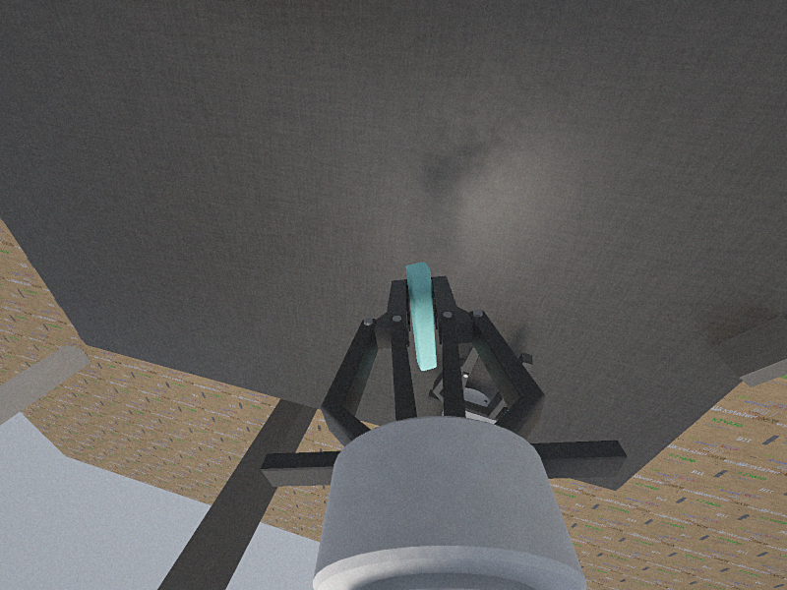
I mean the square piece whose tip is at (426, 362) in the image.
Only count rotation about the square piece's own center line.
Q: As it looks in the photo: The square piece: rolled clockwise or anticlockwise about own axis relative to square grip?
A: anticlockwise
